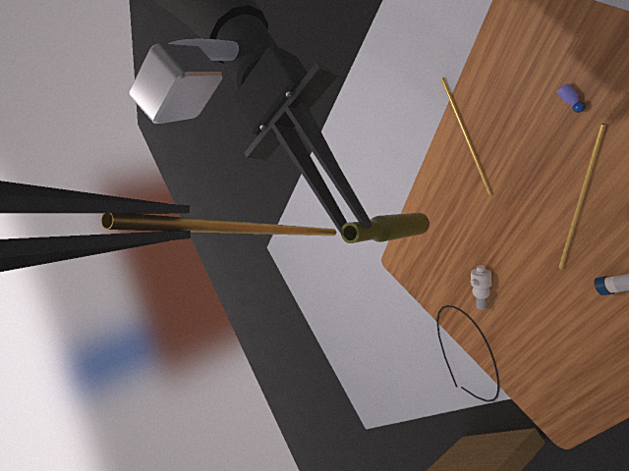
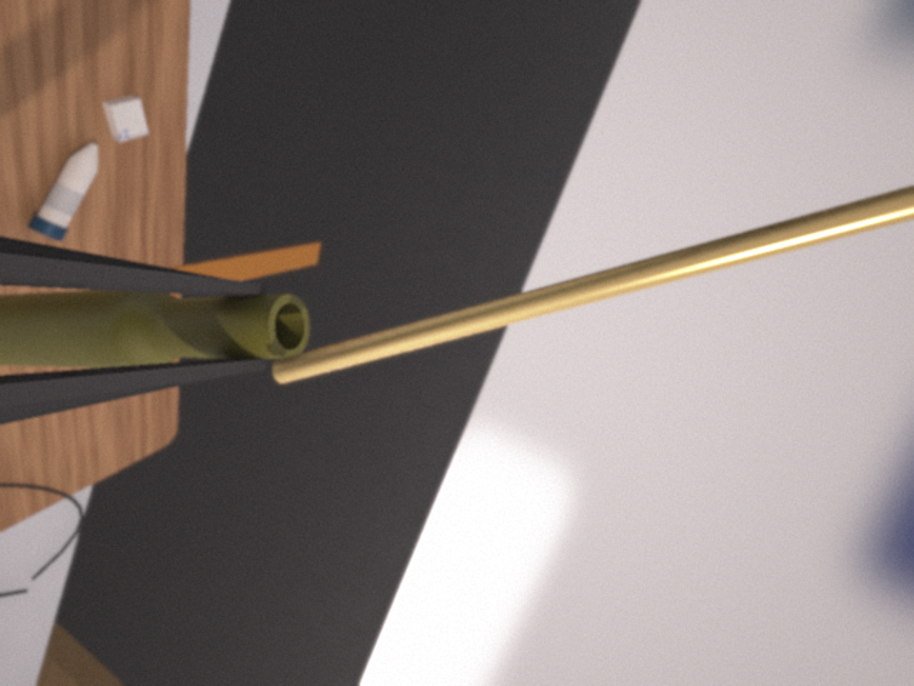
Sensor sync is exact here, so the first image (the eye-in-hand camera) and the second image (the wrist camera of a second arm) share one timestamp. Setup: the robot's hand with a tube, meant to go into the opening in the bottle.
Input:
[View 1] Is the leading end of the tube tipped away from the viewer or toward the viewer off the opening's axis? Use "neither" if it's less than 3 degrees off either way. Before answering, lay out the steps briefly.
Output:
Leading end at [333, 232]
50 mm back along its center line: [299, 230]
If it were straight, that would be at [283, 238]
The difference has a component of 15.9 px toward the viewer
At about 1.36 px/mm, that's 15.9 / 1.36 = 11.7 mm
Its rear end leans asin(11.7 / 50) = 14° that way, so its leading end points away from the viewer
So: away

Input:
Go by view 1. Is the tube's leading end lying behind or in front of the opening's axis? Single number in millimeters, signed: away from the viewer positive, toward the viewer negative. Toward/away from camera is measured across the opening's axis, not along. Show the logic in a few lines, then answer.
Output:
View 1: leading end at [333, 232], opening at [349, 232]
View 2: leading end at [280, 371], opening at [290, 326]
Let g be the gap along the axis, d the offset away from view 1's camera, and s the offset downward in view 1
s ≈ -1.8 mm
In view 1 it looks 11.0 mm out along the axis: 0.53 g + 0.85 d + 0.01 s = 11.0
In view 2 it looks -2.1 mm out along the axis: 0.79 g - 0.29 d + 0.54 s = -2.1
Solving: g = 2.7 mm, d = 11.3 mm
So: +11.3

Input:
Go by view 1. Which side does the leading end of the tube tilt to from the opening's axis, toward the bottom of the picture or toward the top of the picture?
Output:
down
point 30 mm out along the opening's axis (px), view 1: [323, 236]
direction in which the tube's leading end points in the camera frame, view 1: [0.42, 0.04, 0.91]
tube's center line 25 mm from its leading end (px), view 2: [389, 342]
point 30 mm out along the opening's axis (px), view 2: [415, 325]
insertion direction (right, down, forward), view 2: [-0.93, 0.01, 0.36]
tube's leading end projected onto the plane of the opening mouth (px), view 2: [269, 371]
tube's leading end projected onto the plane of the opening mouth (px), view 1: [335, 232]
